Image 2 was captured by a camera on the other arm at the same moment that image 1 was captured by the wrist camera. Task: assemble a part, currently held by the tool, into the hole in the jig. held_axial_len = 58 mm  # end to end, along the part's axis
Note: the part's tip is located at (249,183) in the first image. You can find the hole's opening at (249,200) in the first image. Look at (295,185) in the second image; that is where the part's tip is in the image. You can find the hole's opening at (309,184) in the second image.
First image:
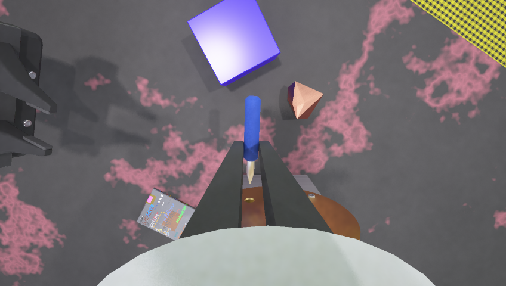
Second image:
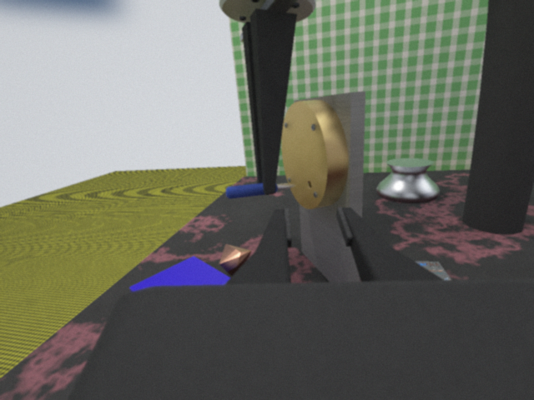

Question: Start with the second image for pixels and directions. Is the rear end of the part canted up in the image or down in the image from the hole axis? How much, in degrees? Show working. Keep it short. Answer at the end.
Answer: Tip at (295,185)
50 mm back along its center line: (236,192)
If it were straight, that would be at (236,195)
The difference has a component of 3.8 px up in the image
At about 1.27 px/mm, that's 3.8 / 1.27 = 3.0 mm
Its rear end leans asin(3.0 / 50) = 3° that way, so its tip points down in the image
=> up, 3°
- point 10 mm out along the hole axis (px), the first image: (249,186)
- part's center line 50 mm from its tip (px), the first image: (252,108)
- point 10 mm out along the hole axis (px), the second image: (298,186)
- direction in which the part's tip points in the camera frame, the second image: [0.96, -0.12, 0.25]
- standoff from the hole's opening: 12.8 mm
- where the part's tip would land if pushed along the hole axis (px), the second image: (309,182)
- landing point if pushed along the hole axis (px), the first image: (249,201)
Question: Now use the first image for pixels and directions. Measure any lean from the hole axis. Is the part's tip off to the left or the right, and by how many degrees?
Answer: The left, 2°
